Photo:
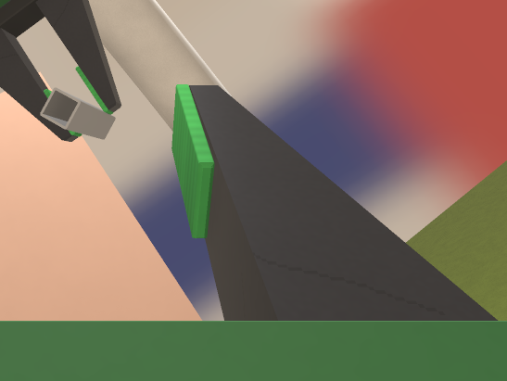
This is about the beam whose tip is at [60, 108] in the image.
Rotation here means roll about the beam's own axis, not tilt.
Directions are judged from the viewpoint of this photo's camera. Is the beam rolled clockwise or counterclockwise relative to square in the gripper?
counterclockwise
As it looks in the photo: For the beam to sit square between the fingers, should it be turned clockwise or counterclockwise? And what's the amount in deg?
clockwise, 27 deg
